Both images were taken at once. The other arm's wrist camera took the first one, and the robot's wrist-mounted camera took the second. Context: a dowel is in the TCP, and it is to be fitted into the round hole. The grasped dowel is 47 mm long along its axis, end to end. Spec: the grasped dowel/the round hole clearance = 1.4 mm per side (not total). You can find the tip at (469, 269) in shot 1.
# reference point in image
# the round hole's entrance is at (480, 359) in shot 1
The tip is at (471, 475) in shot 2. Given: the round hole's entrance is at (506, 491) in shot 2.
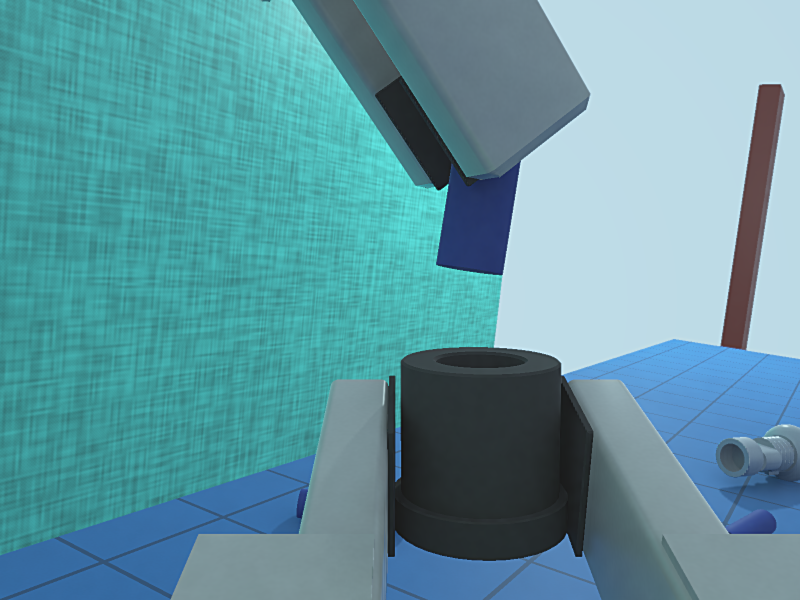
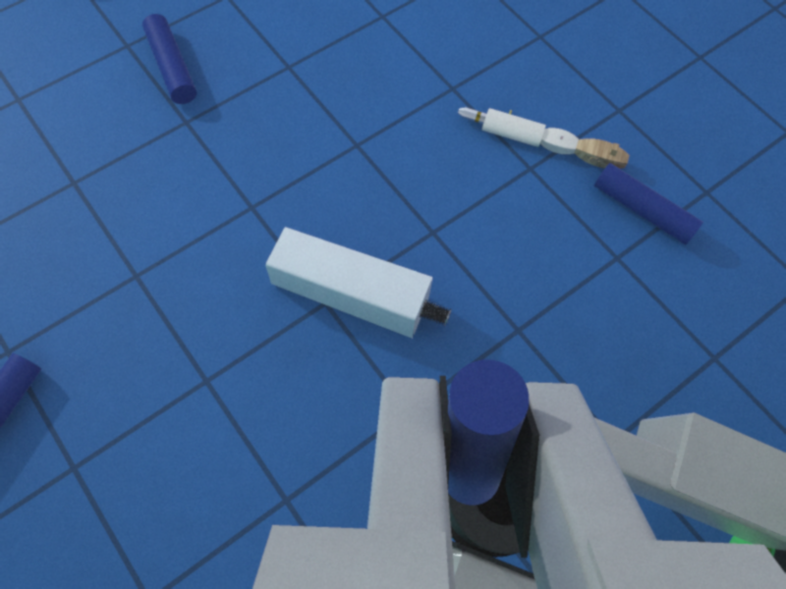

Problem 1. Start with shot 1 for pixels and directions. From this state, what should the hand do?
Swing the dowel's tail end 8.5° left and 6.2° closer to the camera, pivoting on its tip. Move the dowel 2.0 mm right and 9.5 mm closer to the camera. Then push it straight in.
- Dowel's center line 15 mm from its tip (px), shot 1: (482, 188)
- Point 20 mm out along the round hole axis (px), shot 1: (481, 241)
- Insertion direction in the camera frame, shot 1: [0.00, 1.00, 0.09]
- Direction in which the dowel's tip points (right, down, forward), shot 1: [-0.16, 0.99, 0.00]
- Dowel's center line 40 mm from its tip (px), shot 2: (485, 412)
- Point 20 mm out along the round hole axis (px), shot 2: (520, 486)
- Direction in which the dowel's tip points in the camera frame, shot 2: [0.04, 0.48, 0.88]
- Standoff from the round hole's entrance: 14.7 mm
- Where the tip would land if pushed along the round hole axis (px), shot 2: (464, 480)
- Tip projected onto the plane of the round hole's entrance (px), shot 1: (468, 350)
